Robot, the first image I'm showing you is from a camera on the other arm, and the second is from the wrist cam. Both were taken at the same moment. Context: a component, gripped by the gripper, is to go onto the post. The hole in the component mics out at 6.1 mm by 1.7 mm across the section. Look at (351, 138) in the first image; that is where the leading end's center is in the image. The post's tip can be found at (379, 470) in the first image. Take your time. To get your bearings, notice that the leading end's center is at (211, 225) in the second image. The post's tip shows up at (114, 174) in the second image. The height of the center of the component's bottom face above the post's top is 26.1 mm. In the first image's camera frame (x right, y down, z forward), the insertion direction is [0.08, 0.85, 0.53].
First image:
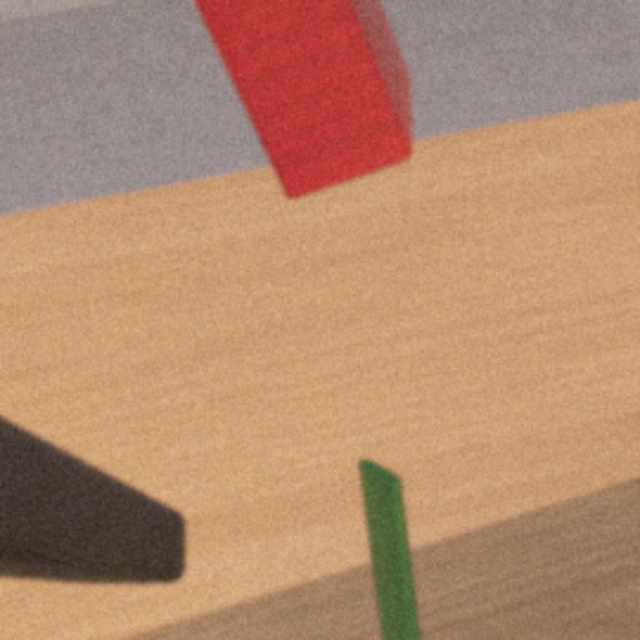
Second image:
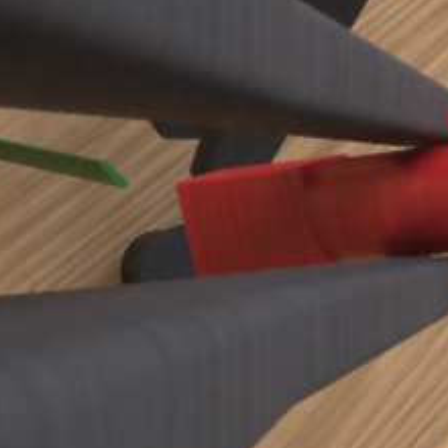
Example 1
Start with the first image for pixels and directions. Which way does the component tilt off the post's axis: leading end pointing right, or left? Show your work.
Leading end at (351, 138)
10 mm back along its center line: (299, 17)
If it were straight, that would be at (334, 2)
The difference has a component of 37.0 px left
At about 13.75 px/mm, that's 37.0 / 13.75 = 2.7 mm
Its back end leans asin(2.7 / 10) = 16° that way, so its leading end points right
=> Right

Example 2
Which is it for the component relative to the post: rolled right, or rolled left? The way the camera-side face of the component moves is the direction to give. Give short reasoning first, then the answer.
Across its leading end, its midline runs from (290, 159) to (413, 116)
Matched to the post, that would run from (300, 173) to (401, 104)
So it's rolled about 36° left
=> Left

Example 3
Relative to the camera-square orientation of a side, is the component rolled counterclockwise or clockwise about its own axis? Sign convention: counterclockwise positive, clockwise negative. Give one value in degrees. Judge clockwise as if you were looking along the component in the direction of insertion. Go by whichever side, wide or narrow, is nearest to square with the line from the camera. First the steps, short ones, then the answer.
Across its leading end, its midline runs from (290, 159) to (413, 116)
Square to the camera, that would run from (291, 165) to (412, 111)
So it's rolled about 11° clockwise
=> -11

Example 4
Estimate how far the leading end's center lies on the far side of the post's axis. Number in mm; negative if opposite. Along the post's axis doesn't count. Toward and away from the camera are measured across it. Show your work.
The first image: leading end at (351, 138), post at (379, 470)
The second image: leading end at (211, 225), post at (114, 174)
Let g be the gap along the axis, d the offset away from the first image's camera, and s the offset to the right in the first image
s ≈ 1.1 mm
In the first image it looks 25.2 mm out along the axis: 0.9 g + 0.44 d = 25.2
In the second image it looks 4.0 mm across the axis (down is positive): 0.88 d + 0.47 s = 4.0
Solving: g = 26.1 mm, d = 4.0 mm
=> 4.0

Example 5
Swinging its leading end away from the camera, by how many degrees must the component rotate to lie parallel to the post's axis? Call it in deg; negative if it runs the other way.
-9

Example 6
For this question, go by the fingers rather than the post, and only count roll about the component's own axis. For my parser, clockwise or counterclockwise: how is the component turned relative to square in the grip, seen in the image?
counterclockwise

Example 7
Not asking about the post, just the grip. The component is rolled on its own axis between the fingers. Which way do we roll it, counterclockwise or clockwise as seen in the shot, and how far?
Clockwise, 12°

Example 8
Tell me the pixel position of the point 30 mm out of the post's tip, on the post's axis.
(331, 102)

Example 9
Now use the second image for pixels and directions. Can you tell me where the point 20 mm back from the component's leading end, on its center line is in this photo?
(324, 212)

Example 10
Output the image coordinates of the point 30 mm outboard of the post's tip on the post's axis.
(229, 199)

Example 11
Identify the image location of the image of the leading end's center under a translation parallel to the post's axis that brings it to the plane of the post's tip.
(113, 201)

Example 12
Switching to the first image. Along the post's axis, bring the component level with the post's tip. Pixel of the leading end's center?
(390, 448)
